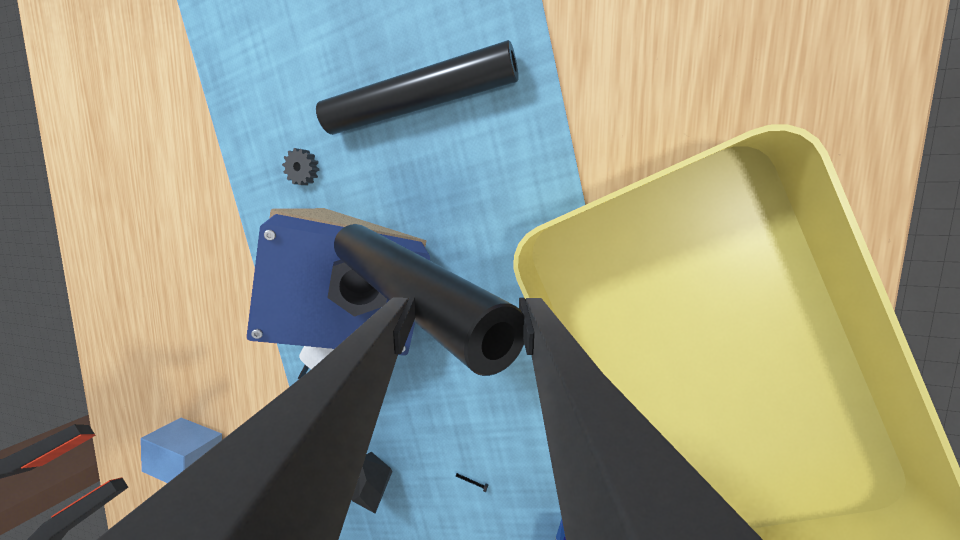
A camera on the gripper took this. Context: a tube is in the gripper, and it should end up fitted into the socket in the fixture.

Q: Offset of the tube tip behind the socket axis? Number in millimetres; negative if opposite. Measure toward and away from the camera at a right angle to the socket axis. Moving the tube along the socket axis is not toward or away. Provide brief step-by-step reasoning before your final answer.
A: Tip at [354, 244], socket at [360, 286]
Gap along the axis ≈ 4.9 mm
Pushed straight in, it lands at [355, 242]
Its miss has a component of 44.0 px toward the viewer
Scale that way ≈ 1.68 px/mm
Offset = 44.0 / 1.68 = 26.2 mm
So: -26.2

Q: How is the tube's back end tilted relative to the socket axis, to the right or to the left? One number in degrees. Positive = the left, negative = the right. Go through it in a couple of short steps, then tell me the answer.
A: Tip at [354, 244]
50 mm back along its center line: [389, 267]
If it were straight, that would be at [352, 271]
The difference has a component of 37.4 px to the right
At about 2.36 px/mm, that's 37.4 / 2.36 = 15.8 mm
Its back end leans asin(15.8 / 50) = 18° that way, so its tip points to the left
So: -18
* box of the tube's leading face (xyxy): [333, 224, 374, 264]
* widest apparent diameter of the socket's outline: 41 px
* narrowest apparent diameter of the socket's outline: 37 px
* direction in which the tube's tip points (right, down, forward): [-0.56, -0.26, 0.78]
